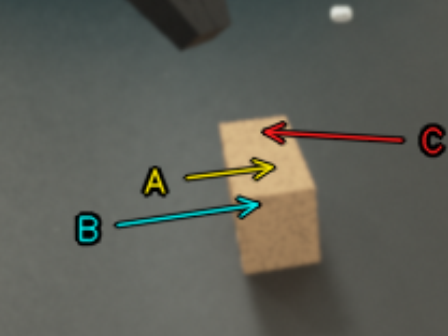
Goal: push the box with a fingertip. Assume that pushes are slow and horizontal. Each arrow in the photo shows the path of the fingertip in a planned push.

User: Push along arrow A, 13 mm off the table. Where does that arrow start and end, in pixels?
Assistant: From (186, 177) to (271, 167)

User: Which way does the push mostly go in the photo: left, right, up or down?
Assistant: right

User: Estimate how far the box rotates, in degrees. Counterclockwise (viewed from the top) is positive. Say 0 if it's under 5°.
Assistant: -29
